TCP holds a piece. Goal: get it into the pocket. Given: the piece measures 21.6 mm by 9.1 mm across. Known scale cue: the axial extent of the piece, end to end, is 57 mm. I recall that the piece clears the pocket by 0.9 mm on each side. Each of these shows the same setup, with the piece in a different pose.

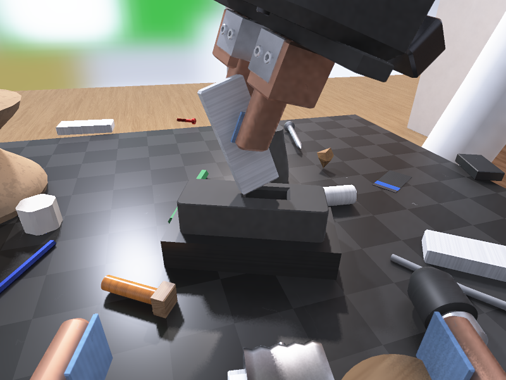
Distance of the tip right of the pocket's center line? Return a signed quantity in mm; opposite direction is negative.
-4.1
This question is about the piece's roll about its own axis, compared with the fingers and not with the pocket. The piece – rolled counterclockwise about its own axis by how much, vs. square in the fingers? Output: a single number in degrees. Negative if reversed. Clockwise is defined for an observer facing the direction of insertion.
-2
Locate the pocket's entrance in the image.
[266, 192]
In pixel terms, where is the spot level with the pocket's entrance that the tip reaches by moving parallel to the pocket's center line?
[258, 192]
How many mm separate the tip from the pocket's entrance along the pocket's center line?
4.9 mm

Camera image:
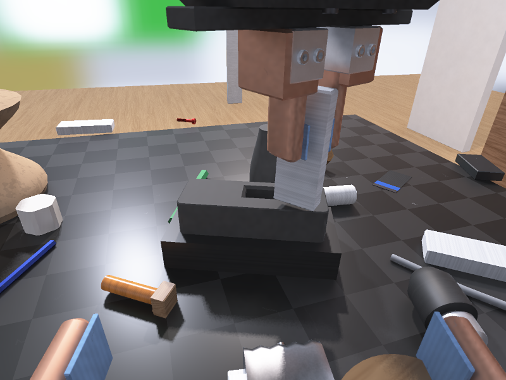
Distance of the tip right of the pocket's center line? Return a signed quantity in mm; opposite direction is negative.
16.3
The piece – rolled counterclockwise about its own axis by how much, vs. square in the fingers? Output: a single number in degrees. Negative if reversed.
20
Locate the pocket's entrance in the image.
[266, 192]
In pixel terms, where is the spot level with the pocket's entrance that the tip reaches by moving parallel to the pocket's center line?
[295, 207]
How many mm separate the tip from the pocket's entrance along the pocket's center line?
3.5 mm

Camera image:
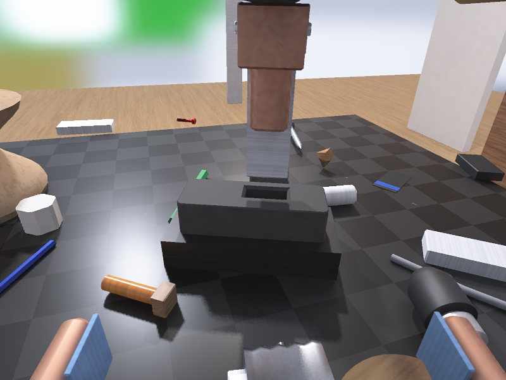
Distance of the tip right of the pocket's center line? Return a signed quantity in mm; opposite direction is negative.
0.0
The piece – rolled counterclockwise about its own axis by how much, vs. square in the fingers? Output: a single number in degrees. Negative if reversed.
0
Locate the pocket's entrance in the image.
[266, 192]
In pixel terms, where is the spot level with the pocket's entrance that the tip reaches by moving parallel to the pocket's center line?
[266, 192]
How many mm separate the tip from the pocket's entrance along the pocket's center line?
10.9 mm

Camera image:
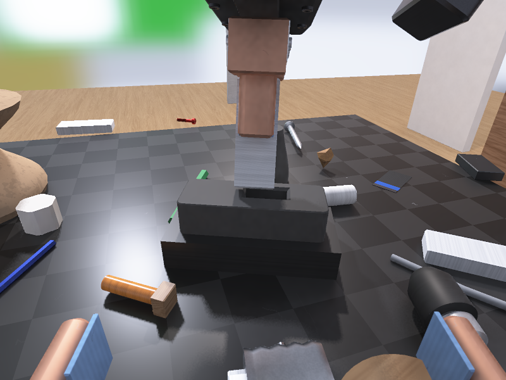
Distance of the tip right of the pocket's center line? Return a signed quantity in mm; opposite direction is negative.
-6.6
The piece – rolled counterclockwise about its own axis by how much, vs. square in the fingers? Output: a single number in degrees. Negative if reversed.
0
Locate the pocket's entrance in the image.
[266, 192]
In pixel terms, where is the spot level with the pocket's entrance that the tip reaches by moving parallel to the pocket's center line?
[254, 191]
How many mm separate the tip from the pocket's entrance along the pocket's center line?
2.8 mm

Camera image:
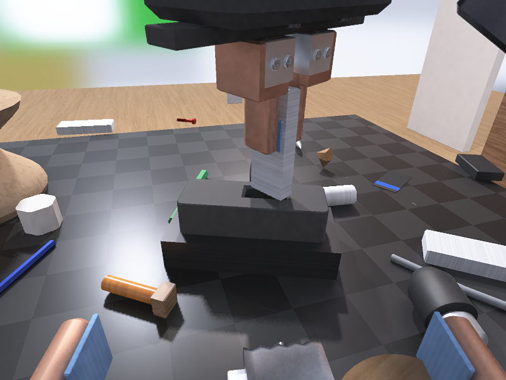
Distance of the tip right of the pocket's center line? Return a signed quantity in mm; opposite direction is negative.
2.4
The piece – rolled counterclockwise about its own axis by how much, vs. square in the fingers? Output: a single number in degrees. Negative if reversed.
0
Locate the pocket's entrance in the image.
[266, 192]
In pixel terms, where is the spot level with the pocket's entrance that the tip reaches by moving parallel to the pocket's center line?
[270, 192]
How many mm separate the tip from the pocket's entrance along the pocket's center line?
0.4 mm
